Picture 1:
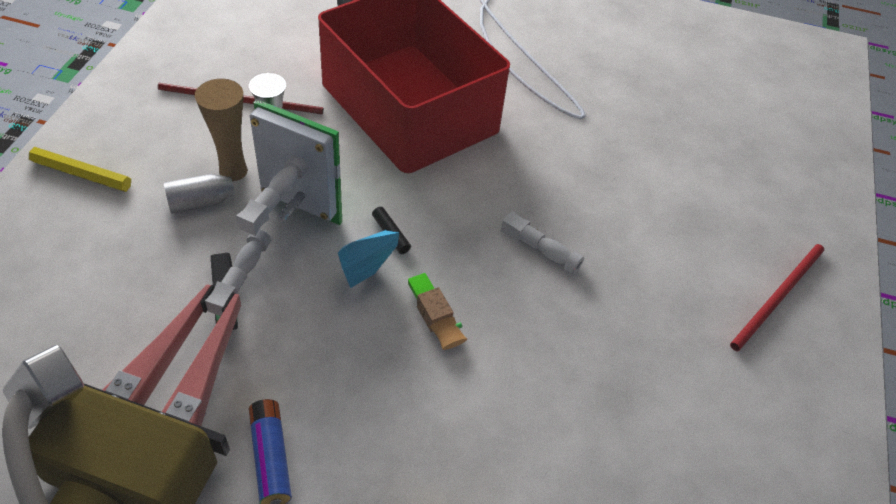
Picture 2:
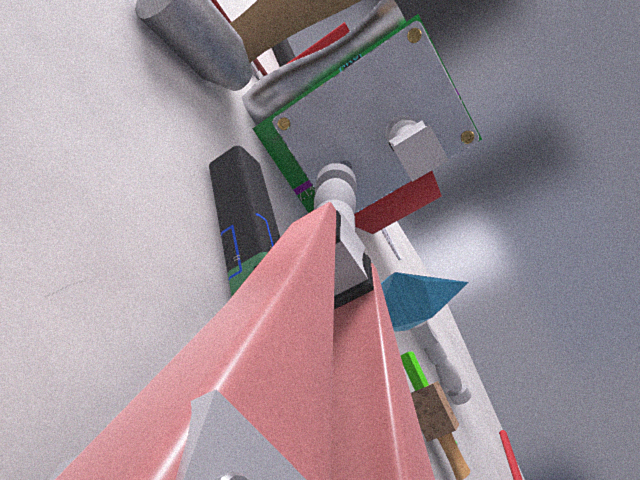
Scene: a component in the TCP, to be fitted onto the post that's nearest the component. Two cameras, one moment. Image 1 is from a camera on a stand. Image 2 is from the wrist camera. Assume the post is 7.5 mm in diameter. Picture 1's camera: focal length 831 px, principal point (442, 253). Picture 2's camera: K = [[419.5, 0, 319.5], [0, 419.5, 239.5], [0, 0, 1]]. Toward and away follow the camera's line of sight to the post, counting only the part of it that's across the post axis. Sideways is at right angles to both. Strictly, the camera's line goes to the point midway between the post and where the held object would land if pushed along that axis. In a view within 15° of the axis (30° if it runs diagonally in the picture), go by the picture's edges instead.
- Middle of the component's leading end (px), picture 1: (261, 235)
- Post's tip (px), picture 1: (280, 220)
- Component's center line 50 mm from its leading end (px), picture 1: (231, 285)
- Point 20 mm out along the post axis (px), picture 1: (266, 237)
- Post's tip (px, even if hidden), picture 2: (342, 179)
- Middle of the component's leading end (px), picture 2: (336, 182)
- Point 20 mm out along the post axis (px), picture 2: (341, 189)
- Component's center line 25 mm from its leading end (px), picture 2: (334, 204)
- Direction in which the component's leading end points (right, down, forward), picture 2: [0.06, -0.45, 0.89]
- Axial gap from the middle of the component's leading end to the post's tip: 21 mm
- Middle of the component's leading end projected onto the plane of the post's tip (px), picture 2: (338, 172)
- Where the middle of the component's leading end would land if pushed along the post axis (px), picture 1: (276, 218)

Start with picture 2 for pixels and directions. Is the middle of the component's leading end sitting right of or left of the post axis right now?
Left

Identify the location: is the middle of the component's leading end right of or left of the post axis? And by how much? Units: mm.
Left, 2 mm

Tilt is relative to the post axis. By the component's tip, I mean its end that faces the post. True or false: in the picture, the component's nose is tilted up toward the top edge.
True

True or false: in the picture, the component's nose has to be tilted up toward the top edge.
False

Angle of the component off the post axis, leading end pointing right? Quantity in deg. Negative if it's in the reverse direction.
-2

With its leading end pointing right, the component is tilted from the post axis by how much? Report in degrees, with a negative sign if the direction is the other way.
-2

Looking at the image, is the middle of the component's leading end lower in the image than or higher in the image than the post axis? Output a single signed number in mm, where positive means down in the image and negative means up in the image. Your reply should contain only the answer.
-3

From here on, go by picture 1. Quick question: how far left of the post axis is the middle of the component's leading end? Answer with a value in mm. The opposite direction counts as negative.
3

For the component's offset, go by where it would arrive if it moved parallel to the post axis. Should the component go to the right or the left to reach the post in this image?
The right
